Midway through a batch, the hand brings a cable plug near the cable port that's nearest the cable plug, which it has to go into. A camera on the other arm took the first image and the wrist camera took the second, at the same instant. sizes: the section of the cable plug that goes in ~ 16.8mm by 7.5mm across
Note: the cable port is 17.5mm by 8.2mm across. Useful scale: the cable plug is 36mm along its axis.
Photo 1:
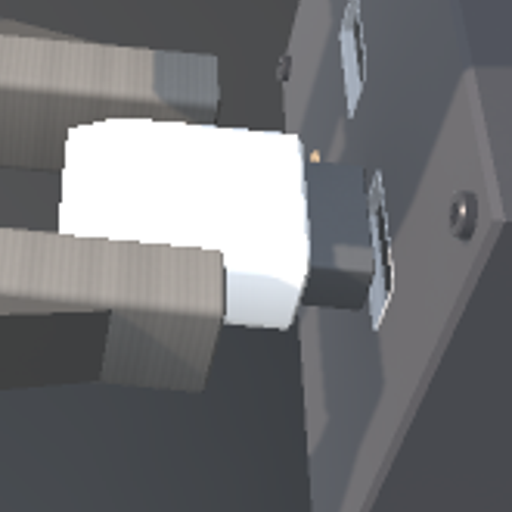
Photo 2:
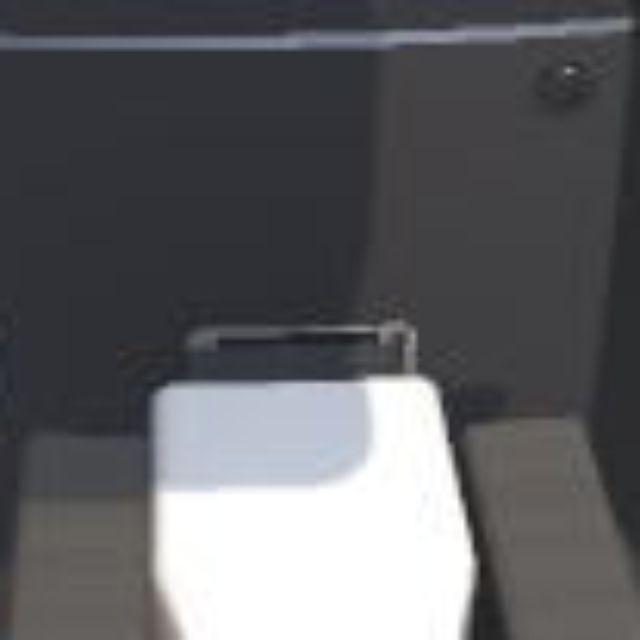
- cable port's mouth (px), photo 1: (376, 249)
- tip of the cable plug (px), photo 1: (362, 237)
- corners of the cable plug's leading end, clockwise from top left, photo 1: (363, 163), (376, 271), (361, 313), (349, 206)
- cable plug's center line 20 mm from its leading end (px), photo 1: (193, 220)
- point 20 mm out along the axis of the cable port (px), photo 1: (207, 232)
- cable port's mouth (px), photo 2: (301, 369)
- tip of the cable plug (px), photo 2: (286, 377)
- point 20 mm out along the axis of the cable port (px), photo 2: (319, 520)
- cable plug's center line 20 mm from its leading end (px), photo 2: (303, 531)
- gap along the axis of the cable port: 2 mm
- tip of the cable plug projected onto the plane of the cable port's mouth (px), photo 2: (285, 365)
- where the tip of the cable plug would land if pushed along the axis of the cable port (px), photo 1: (376, 238)
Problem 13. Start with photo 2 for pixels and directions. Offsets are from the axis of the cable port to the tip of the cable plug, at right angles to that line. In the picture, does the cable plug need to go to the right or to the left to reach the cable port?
It needs to go to the right.
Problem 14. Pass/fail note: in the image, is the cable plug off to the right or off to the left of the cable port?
Off to the left
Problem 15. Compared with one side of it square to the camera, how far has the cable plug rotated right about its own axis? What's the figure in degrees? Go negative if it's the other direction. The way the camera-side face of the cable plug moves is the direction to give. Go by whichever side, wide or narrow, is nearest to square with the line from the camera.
6
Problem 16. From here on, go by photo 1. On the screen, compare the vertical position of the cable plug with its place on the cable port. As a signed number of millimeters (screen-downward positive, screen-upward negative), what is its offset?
-1 mm
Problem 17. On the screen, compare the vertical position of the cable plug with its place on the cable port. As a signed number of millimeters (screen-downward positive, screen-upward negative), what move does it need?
+1 mm
